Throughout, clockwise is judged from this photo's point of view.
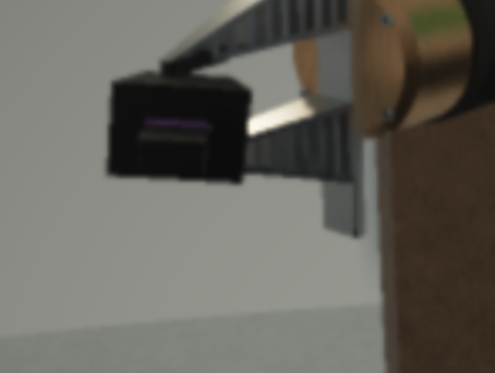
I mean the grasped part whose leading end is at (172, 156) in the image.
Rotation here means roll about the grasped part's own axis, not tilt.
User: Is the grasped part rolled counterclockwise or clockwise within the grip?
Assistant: Clockwise
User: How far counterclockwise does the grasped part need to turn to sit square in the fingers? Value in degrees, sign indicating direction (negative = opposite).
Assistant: 9
